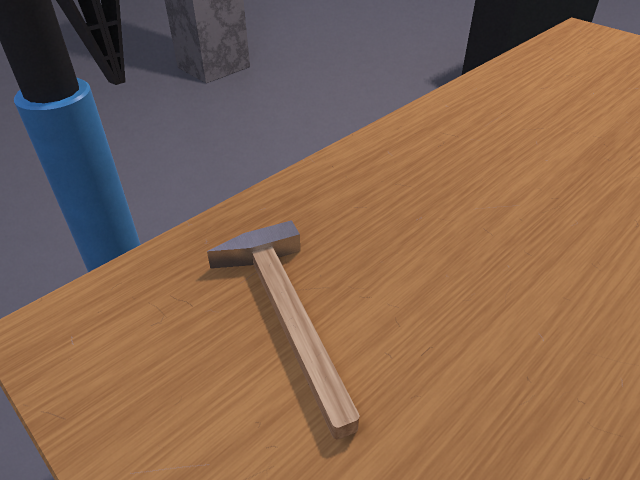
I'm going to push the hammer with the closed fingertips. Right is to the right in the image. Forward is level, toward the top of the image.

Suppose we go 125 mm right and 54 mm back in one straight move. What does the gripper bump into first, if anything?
Nothing
